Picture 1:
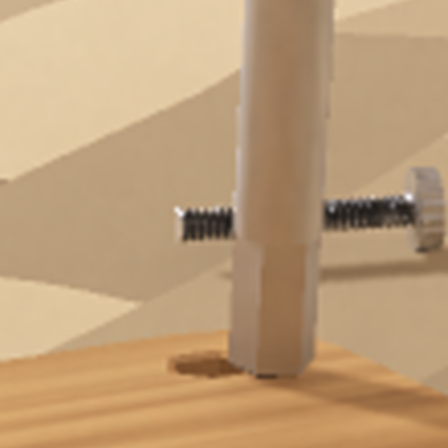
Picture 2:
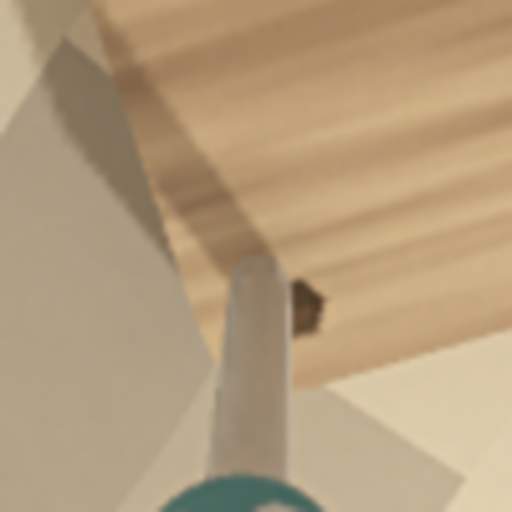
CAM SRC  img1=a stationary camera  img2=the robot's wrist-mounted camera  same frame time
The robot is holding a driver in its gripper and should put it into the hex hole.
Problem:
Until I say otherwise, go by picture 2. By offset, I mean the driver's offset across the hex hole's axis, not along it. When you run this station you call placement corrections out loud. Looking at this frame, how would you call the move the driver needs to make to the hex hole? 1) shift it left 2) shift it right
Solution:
2
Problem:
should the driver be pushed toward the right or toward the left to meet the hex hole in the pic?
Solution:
toward the right
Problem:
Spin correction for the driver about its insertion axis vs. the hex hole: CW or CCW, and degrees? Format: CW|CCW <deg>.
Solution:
CCW 18
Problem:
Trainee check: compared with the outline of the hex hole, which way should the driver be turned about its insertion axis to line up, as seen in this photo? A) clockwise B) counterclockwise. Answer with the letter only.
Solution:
B
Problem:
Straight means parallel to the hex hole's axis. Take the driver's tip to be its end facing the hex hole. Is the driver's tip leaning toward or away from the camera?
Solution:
It's leaning away from the camera.
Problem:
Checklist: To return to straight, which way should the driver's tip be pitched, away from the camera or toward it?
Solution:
The tip should be pitched 8° toward the camera.
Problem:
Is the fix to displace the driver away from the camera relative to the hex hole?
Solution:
Yes
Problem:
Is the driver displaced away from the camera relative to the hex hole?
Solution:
No
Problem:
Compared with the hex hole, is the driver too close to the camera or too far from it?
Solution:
Too close
